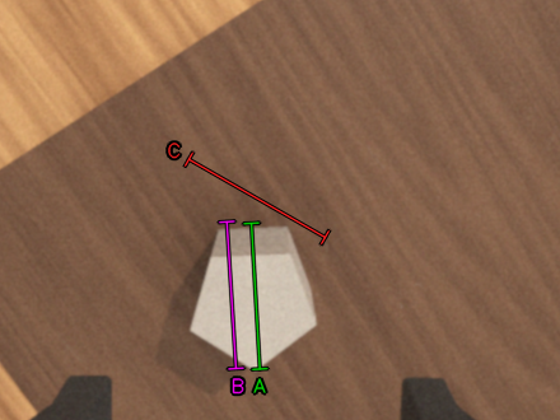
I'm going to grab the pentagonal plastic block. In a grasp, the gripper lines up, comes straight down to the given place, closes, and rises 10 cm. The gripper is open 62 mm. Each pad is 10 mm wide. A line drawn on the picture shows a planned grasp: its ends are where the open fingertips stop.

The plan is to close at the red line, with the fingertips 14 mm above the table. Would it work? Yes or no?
No
